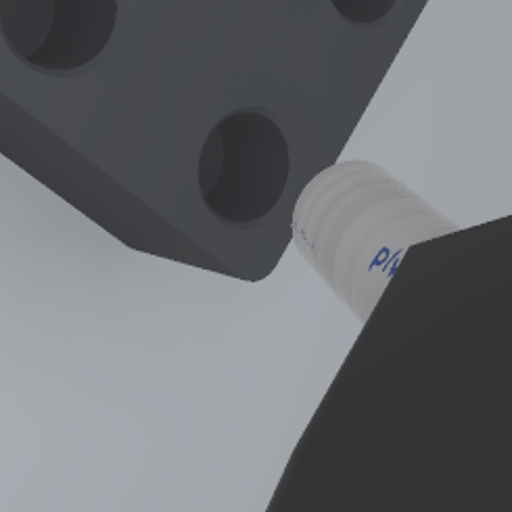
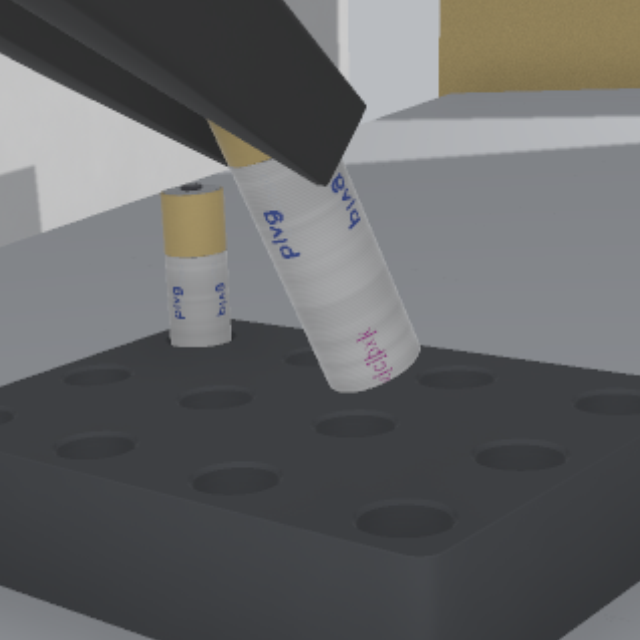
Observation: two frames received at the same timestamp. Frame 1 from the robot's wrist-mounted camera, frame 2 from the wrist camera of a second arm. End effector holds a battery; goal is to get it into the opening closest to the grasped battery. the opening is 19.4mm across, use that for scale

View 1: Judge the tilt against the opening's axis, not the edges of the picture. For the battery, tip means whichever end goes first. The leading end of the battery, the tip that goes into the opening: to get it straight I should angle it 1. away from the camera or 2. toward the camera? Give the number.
2
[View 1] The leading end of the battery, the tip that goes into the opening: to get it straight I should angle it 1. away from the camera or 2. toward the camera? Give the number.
2
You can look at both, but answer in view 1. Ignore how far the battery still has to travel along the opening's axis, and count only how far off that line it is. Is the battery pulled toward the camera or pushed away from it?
pulled
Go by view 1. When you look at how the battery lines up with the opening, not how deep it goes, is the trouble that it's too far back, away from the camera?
No
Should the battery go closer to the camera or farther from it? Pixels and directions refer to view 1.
Farther
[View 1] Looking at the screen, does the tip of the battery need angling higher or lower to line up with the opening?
Lower
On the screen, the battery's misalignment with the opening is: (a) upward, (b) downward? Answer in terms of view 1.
(b) downward
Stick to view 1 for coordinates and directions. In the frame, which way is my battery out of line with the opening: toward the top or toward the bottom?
bottom
